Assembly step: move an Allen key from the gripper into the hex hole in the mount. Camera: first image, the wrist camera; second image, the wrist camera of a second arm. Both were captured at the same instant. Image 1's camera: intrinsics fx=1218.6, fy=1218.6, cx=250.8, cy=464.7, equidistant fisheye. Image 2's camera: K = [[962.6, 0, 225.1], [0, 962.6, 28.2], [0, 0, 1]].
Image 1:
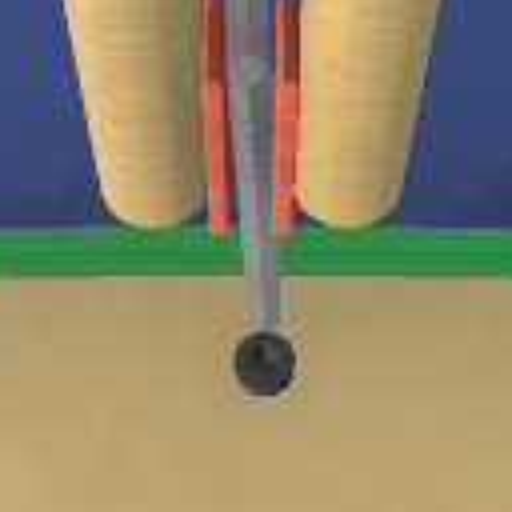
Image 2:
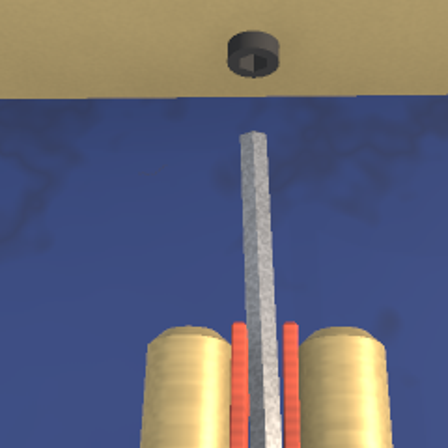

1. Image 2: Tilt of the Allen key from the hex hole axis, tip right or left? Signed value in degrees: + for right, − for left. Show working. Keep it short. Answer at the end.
Tip at (253, 136)
30 mm back along its center line: (263, 372)
If it were straight, that would be at (251, 368)
The difference has a component of 11.7 px right
At about 8.93 px/mm, that's 11.7 / 8.93 = 1.3 mm
Its back end leans asin(1.3 / 30) = 2° that way, so its tip points left
Answer: -2
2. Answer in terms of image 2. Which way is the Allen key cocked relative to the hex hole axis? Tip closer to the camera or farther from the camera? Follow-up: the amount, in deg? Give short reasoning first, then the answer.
If it were straight, the Allen key would be seen about 59° from end-on
It's seen about 62° from end-on
Its back end leans 62 - 59 = 3° farther from the camera, so its tip points closer to the camera
Answer: 3° closer
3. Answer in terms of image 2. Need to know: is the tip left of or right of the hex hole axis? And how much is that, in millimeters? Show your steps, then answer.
Tip at (253, 136), hex hole at (253, 63)
Gap along the axis ≈ 12.2 mm
Pushed straight in, it lands at (253, 61)
Its miss has a component of 0.5 px right
Scale that way ≈ 7.23 px/mm
Offset = 0.5 / 7.23 = 0.1 mm
Answer: 0.1 mm right
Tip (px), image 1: (265, 318)
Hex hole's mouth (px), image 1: (264, 359)
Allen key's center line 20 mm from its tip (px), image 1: (258, 217)
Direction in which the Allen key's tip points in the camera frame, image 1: [0.04, 0.37, 0.93]
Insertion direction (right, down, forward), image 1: [0.00, 0.32, 0.95]
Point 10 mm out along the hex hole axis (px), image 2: (252, 124)
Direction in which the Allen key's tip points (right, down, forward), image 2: [-0.02, -0.82, 0.57]
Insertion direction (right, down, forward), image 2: [0.02, -0.79, 0.61]
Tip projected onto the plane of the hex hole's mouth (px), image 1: (264, 362)
